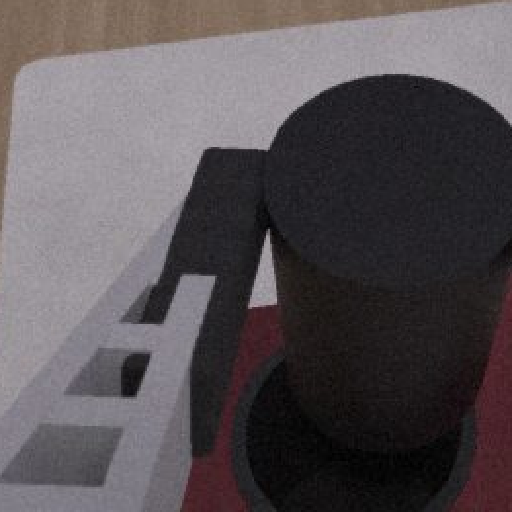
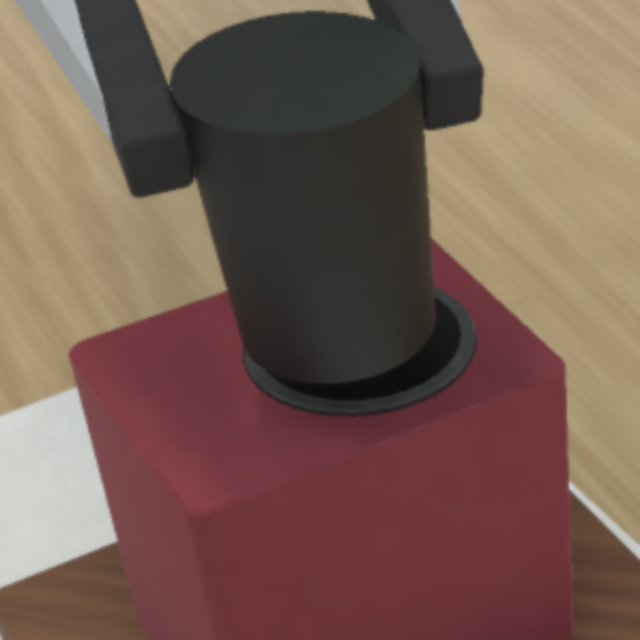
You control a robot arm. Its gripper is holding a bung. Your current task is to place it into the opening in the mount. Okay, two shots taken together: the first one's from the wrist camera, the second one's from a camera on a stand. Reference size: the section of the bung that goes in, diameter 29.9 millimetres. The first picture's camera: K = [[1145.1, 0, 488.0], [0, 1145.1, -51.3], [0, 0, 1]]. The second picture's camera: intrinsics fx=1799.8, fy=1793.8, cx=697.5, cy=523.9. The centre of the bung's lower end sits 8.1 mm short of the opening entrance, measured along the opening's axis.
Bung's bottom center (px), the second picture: [338, 323]
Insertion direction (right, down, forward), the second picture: [-0.03, 0.74, 0.67]
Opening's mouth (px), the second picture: [359, 338]
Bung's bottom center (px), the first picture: [387, 356]
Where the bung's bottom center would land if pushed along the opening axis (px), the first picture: [386, 385]

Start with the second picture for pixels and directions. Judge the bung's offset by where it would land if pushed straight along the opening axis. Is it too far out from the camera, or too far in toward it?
Too far in toward the camera, 6.9 mm.
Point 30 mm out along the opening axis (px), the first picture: [351, 306]
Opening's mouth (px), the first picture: [354, 426]

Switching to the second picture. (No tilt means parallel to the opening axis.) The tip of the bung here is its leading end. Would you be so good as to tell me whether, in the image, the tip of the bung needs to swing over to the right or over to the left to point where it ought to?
It needs to swing 2° over to the left.
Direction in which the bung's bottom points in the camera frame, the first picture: [-0.09, 0.76, 0.64]

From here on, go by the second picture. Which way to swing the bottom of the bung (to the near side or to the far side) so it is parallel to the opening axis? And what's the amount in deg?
Near side, 1°
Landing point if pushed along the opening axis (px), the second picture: [344, 367]
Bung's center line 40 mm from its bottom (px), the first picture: [398, 174]
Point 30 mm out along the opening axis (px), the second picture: [337, 163]

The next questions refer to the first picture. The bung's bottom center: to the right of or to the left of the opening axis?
Right

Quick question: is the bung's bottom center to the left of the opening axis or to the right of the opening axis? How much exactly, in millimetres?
Right, 4.6 mm
